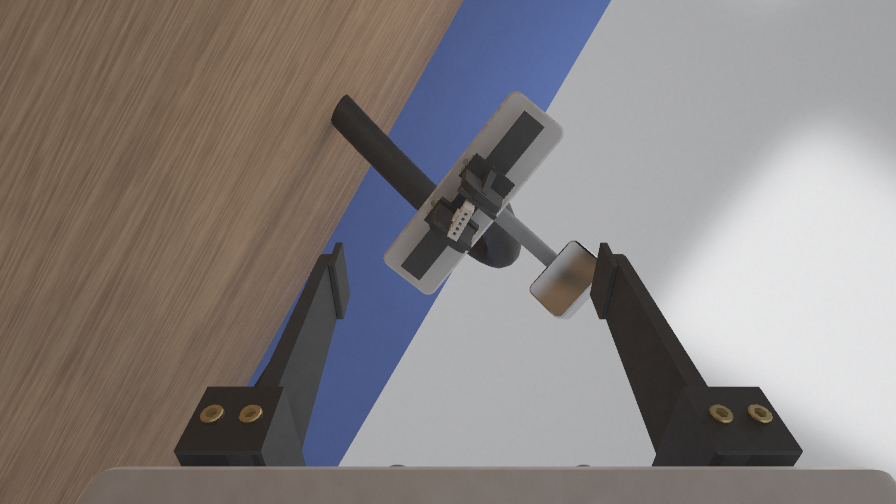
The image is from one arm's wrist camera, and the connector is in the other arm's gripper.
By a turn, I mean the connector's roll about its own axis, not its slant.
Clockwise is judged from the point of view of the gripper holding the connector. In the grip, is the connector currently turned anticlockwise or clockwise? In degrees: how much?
9° clockwise

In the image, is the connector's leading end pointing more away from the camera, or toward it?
toward

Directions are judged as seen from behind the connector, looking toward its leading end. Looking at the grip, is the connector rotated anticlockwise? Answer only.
no
